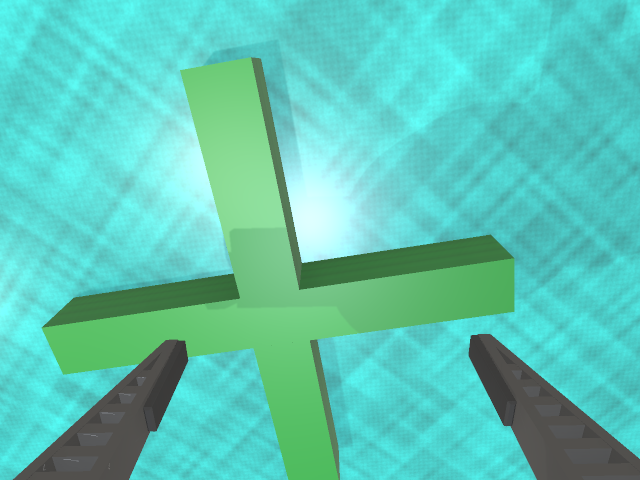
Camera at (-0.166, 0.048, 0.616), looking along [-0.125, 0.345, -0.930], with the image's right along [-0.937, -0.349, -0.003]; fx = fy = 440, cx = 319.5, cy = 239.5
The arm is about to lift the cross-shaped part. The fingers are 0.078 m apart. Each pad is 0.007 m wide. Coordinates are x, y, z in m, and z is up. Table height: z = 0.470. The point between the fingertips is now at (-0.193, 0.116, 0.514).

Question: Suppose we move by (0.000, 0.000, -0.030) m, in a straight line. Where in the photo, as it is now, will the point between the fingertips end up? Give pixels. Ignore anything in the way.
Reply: (326, 295)

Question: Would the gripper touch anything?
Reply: Yes.

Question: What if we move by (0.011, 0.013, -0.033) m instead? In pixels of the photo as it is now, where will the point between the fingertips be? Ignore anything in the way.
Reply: (284, 312)
